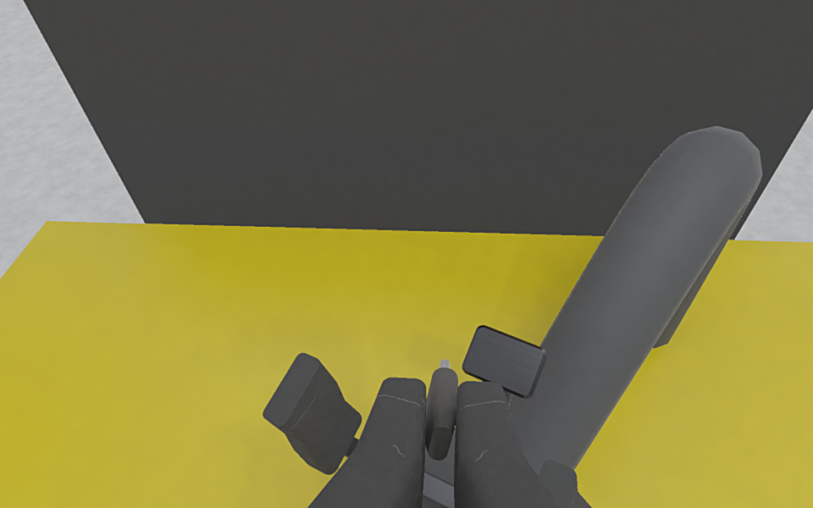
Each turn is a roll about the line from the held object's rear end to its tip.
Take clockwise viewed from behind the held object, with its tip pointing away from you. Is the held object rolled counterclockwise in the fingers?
No

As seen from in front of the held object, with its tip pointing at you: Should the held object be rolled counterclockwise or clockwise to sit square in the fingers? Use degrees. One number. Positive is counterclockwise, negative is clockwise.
-11

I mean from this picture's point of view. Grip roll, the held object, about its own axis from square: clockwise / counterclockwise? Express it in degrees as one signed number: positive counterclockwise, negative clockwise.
-11

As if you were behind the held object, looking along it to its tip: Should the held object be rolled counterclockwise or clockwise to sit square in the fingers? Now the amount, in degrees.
Counterclockwise, 11°
